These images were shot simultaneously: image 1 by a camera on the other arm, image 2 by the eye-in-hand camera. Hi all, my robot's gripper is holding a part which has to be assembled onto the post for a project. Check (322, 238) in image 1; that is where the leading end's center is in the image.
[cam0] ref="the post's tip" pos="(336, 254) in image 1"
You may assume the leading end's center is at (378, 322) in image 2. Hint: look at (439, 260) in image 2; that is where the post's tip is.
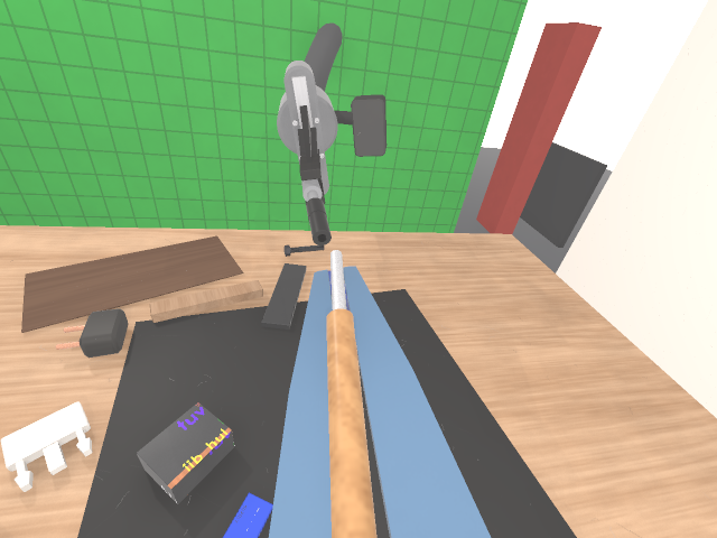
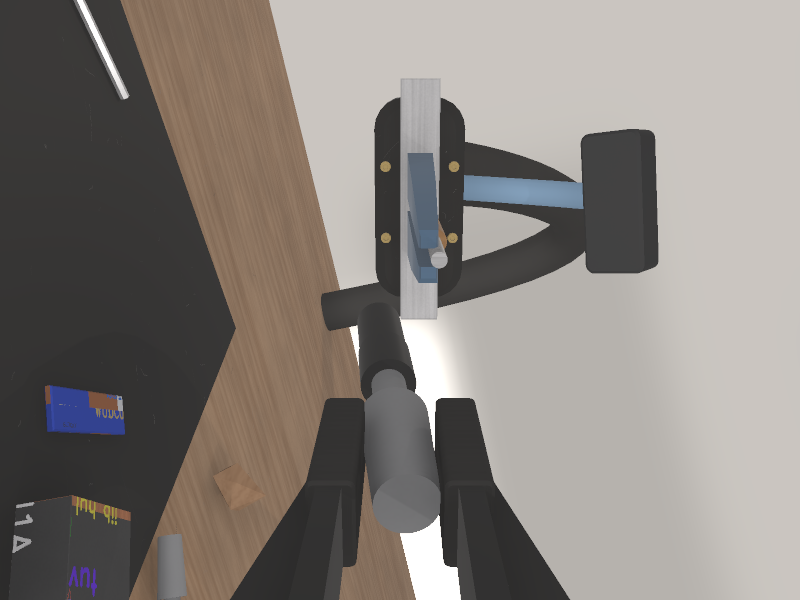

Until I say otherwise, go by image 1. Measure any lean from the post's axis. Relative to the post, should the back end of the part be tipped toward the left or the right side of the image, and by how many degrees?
Toward the right side, 7 degrees
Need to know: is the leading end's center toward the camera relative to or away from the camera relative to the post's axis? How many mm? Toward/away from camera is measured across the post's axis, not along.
away, 18.6 mm
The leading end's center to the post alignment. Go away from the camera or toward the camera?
toward
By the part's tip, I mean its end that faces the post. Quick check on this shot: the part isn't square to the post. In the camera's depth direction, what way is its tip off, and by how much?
Away from the camera, 4°
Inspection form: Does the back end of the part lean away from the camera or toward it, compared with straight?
The back end leans 4° toward the camera.
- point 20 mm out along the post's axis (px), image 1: (334, 231)
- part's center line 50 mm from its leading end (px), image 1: (312, 195)
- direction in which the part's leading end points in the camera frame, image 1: [0.21, 0.65, -0.73]
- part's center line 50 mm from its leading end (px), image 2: (393, 414)
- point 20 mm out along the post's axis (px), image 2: (442, 272)
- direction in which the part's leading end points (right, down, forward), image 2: [-0.08, -0.33, 0.94]
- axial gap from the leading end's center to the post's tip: 43.3 mm
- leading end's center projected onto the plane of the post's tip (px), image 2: (382, 287)
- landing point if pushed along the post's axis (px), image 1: (322, 286)
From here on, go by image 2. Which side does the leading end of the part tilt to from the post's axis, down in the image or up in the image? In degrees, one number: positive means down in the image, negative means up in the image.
-7
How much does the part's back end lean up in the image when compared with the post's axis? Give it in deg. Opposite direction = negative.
-7
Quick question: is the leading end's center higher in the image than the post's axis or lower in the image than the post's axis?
lower
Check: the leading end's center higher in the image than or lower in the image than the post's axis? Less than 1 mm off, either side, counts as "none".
lower
